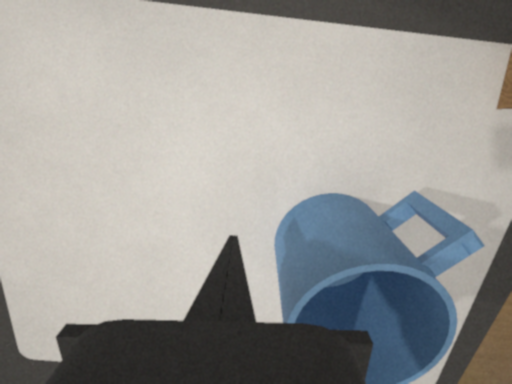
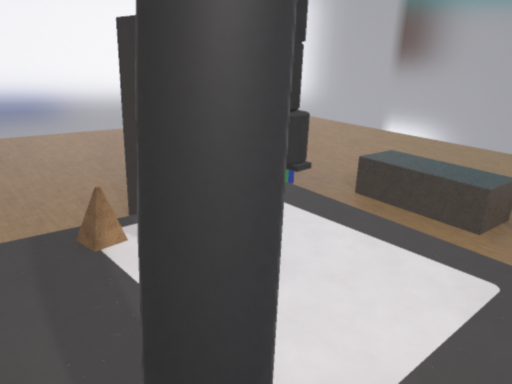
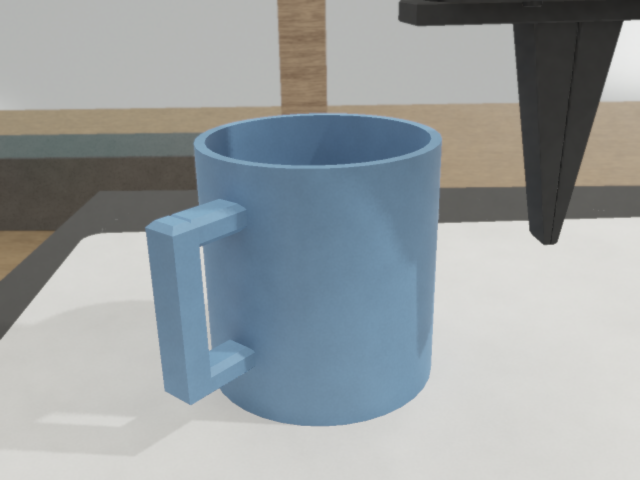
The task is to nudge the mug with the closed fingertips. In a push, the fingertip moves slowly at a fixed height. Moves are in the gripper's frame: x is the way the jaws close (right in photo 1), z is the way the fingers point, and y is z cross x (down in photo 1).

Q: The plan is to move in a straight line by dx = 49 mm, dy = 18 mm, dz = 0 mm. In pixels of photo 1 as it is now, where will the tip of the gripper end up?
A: [320, 273]

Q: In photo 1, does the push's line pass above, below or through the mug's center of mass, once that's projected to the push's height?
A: Through it

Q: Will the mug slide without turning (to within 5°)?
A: Yes.
